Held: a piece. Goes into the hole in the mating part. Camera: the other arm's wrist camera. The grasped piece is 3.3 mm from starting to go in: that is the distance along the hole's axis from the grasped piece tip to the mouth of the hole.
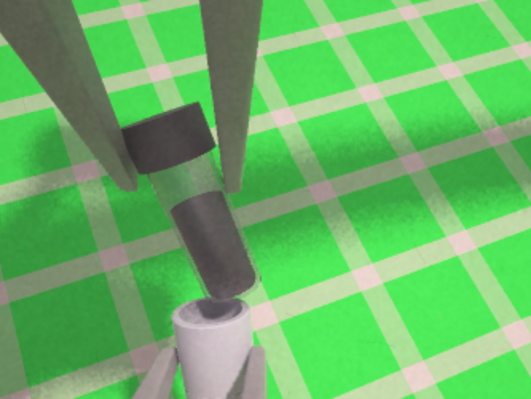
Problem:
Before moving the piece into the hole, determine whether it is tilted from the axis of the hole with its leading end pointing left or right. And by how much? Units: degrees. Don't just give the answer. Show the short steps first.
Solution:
Leading end at (235, 289)
30 mm back along its center line: (185, 177)
If it were straight, that would be at (221, 169)
The difference has a component of 36.8 px left
At about 4.44 px/mm, that's 36.8 / 4.44 = 8.3 mm
Its back end leans asin(8.3 / 30) = 16° that way, so its leading end points right
Answer: right, 16°

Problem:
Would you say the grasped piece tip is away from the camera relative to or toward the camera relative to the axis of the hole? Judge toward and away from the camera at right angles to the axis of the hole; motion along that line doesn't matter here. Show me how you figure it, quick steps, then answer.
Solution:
Leading end at (235, 289), hole at (211, 310)
Gap along the axis ≈ 3.3 mm
Pushed straight in, it lands at (236, 301)
Its miss has a component of 6.0 px away from the camera
Scale that way ≈ 1.54 px/mm
Offset = 6.0 / 1.54 = 3.9 mm
Answer: away
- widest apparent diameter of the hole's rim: 64 px
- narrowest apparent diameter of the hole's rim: 25 px
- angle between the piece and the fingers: 49°
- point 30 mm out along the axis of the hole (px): (194, 189)
